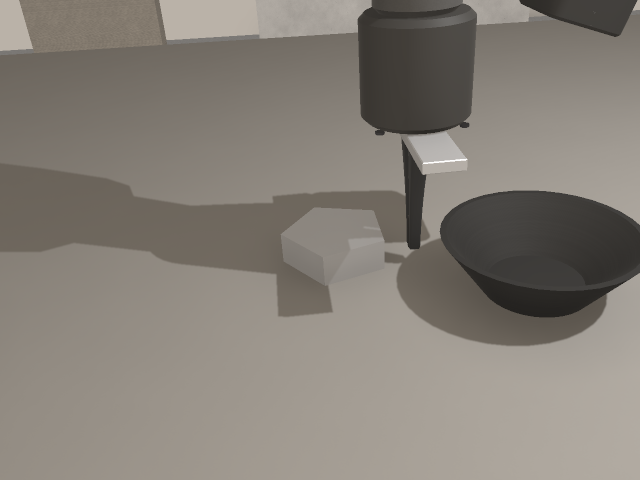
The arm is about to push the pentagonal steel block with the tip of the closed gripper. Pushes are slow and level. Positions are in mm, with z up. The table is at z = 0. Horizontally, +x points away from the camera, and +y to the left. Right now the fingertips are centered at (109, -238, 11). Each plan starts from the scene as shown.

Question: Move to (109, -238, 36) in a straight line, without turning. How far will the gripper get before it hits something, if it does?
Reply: All the way

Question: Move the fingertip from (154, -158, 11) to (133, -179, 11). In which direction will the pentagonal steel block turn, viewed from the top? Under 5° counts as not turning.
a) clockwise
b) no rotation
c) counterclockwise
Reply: b

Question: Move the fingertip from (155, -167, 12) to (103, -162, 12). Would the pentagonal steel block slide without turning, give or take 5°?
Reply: No

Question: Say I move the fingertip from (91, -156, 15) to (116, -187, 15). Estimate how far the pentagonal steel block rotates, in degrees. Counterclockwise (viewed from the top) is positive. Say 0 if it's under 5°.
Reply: 0

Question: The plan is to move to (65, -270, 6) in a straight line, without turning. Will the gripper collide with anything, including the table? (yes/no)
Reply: yes

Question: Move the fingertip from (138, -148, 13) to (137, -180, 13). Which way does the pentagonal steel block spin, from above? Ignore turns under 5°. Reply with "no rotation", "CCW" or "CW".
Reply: CW

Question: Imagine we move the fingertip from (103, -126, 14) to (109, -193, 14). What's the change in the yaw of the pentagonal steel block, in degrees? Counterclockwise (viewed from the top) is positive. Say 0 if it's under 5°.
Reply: 17

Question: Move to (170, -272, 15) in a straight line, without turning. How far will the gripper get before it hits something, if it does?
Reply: All the way

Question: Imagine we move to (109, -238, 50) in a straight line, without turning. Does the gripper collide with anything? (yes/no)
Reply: no
